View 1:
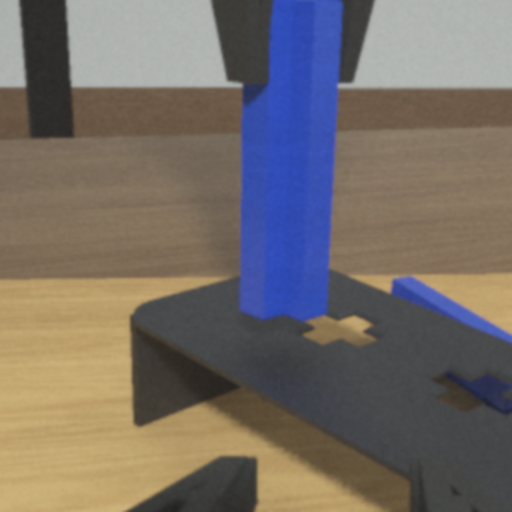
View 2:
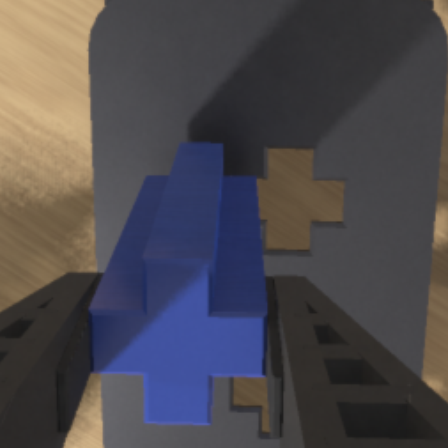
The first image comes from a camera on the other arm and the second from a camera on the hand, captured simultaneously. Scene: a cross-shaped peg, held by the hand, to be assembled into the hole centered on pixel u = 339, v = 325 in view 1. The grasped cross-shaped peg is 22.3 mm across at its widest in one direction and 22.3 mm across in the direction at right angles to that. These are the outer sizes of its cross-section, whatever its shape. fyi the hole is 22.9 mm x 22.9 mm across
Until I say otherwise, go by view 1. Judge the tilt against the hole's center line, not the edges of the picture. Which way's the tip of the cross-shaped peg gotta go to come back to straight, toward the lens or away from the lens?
Away

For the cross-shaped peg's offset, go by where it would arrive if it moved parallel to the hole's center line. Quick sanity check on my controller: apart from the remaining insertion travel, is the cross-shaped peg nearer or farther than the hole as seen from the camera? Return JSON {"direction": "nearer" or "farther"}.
{"direction": "nearer"}

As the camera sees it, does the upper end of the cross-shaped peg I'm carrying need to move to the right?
Yes
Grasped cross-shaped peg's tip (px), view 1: (283, 308)
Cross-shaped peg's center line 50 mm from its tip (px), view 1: (289, 107)
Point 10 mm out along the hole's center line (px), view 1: (342, 292)
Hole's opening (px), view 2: (289, 202)
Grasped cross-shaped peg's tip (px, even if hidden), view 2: (201, 195)
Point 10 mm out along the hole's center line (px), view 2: (290, 218)
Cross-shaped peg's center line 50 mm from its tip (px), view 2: (187, 279)
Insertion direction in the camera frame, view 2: [0.08, -0.30, 0.95]
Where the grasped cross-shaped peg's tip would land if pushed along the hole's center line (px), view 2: (204, 183)
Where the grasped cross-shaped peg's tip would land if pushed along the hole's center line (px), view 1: (281, 338)

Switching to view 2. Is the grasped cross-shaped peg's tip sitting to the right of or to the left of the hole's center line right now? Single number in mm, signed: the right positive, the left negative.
-18.4
